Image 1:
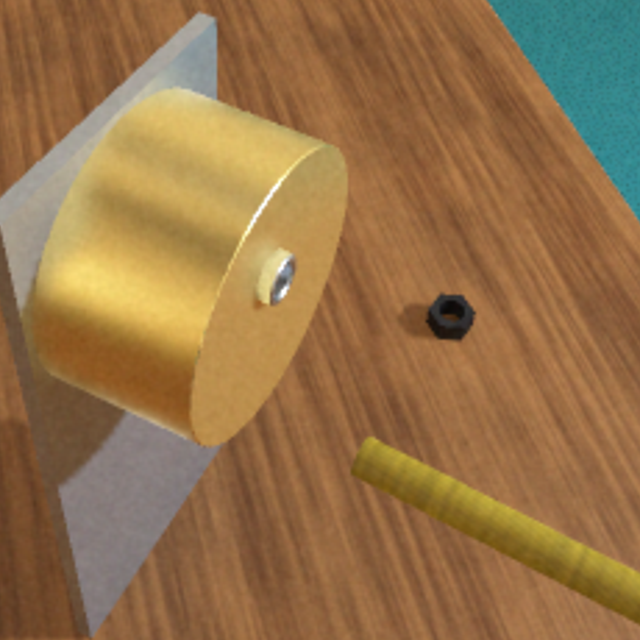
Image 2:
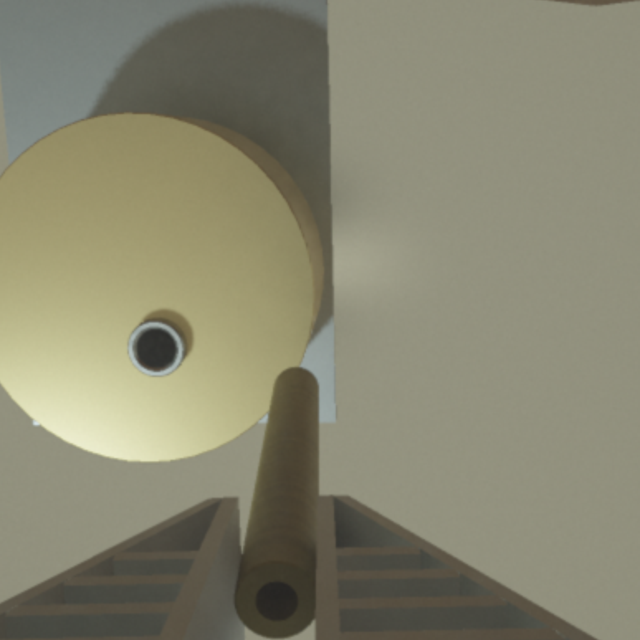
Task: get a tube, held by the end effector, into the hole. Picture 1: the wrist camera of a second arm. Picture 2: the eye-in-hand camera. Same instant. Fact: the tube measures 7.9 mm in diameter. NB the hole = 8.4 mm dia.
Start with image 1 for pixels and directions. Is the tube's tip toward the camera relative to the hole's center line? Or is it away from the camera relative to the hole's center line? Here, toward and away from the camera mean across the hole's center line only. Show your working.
Image 1: tip at (360, 455), hole at (284, 280)
Image 2: tip at (296, 389), hole at (155, 349)
Let g be the gap along the axis, d the offset away from image 1's camera, and s the offset downward in image 1
s ≈ 26.0 mm
In image 1 it looks 26.4 mm out along the axis: 0.96 g + 0.29 d - 0.02 s = 26.4
In image 2 it looks 21.5 mm across the axis (down is positive): -0.99 d + 0.13 s = 21.5
Solving: g = 33.6 mm, d = -18.3 mm
Answer: toward

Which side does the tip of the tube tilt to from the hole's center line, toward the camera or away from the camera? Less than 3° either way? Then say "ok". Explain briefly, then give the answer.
If it were straight, the tube would be seen about 80° from end-on
It's seen about 79° from end-on
Its back end leans 80 - 79 = 1° toward the camera, so its tip points away from the camera
Answer: ok

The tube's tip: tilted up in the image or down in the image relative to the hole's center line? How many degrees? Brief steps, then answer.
Tip at (360, 455)
50 mm back along its center line: (605, 581)
If it were straight, that would be at (610, 568)
The difference has a component of 13.4 px down in the image
At about 5.75 px/mm, that's 13.4 / 5.75 = 2.3 mm
Its back end leans asin(2.3 / 50) = 3° that way, so its tip points up in the image
Answer: up, 3°

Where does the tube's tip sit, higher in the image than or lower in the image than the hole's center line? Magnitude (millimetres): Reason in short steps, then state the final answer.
Tip at (360, 455), hole at (284, 280)
Gap along the axis ≈ 33.6 mm
Pushed straight in, it lands at (207, 386)
Its miss has a component of 127.1 px down in the image
Scale that way ≈ 4.9 px/mm
Offset = 127.1 / 4.9 = 25.9 mm
Answer: lower, 25.9 mm

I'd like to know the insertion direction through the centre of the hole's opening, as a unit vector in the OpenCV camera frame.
[-0.91, -0.35, 0.23]

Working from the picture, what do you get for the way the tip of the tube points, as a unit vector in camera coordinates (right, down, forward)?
[-0.89, -0.38, 0.26]

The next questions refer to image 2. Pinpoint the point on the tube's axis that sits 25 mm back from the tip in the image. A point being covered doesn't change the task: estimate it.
(292, 428)

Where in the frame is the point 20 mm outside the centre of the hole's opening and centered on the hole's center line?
(132, 370)

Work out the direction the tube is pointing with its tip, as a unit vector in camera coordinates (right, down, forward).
[0.00, -0.24, 0.97]

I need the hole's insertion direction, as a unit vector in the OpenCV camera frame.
[0.06, -0.25, 0.97]

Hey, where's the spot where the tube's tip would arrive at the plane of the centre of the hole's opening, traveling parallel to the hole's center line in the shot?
(308, 349)
